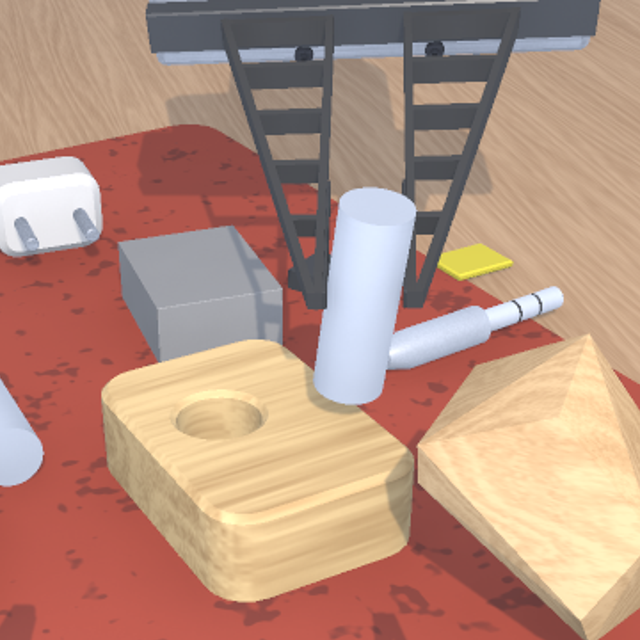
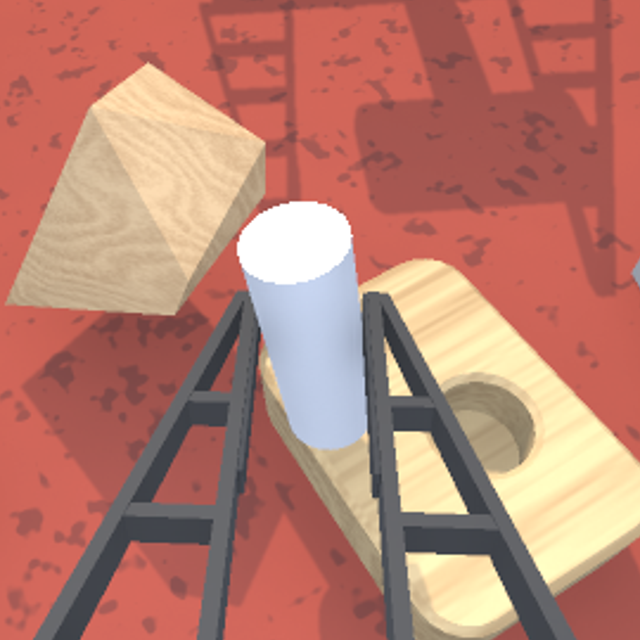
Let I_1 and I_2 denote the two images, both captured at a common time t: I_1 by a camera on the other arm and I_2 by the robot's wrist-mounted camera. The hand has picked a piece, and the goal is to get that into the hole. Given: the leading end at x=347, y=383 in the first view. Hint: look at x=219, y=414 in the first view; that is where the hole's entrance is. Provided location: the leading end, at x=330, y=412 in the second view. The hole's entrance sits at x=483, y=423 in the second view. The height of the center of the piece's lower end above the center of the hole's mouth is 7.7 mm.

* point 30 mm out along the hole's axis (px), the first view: x=214, y=293
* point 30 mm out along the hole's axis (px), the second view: x=519, y=341
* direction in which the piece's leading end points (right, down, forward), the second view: [0.19, 0.60, 0.78]
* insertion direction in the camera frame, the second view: [0.08, 0.51, 0.86]
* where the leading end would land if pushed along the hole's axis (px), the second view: x=330, y=429
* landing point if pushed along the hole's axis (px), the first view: x=347, y=413
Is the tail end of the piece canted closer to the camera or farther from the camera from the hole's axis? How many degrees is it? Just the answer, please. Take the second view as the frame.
4° farther
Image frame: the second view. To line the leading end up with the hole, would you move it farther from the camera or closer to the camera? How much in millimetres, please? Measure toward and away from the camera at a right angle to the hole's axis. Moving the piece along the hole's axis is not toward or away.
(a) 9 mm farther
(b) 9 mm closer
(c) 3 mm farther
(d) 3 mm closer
a
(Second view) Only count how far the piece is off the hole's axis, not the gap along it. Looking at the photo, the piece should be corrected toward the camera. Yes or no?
No
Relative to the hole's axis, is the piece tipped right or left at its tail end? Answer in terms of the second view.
left
